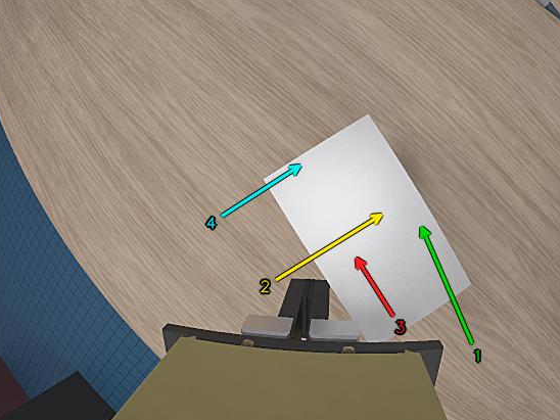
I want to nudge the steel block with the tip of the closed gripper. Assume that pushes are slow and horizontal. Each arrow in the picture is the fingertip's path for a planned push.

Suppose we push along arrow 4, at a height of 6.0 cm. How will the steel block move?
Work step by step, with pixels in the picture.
The push goes from (222, 215) to (299, 166).
In the picture, it goes mostly right.
The center of mass is at (363, 228). Projected to the push's height, it's at (367, 231).
The push's line passes above the center of mass.
Pushing right, above the center of mass, turns it clockwise.
Answer: It slides, and turns clockwise by about 20° (seen from above).
